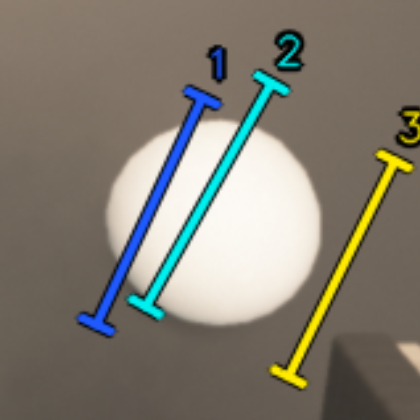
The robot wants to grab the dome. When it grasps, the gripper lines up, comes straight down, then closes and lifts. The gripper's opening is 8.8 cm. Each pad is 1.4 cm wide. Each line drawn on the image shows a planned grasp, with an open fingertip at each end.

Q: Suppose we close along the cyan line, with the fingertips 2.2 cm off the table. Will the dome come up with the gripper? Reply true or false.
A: false
